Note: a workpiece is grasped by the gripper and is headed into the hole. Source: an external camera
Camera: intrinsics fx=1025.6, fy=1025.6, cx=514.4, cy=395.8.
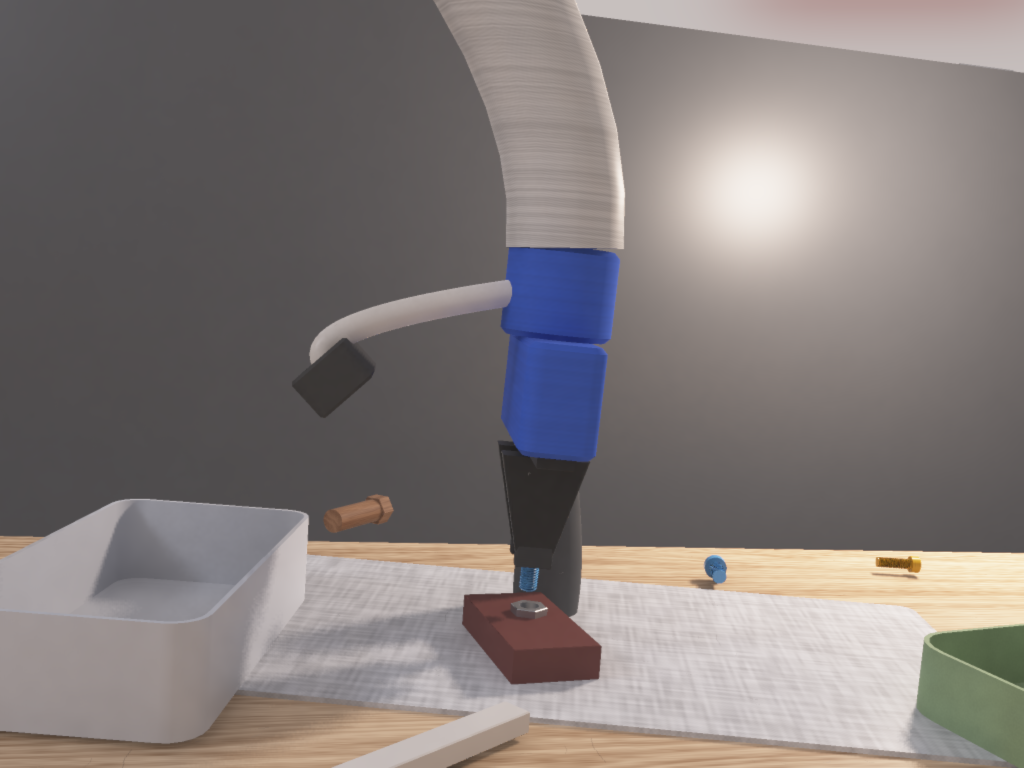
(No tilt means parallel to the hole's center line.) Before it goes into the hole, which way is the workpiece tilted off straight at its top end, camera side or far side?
Camera side
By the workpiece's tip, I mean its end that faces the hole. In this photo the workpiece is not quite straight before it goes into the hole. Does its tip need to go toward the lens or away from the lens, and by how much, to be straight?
Toward the lens, 13°
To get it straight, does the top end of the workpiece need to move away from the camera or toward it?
Away
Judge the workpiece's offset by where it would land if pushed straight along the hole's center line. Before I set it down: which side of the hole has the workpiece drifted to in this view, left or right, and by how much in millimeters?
Left, 1 millimeter
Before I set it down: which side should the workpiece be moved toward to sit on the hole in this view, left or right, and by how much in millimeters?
Right, 1 millimeter
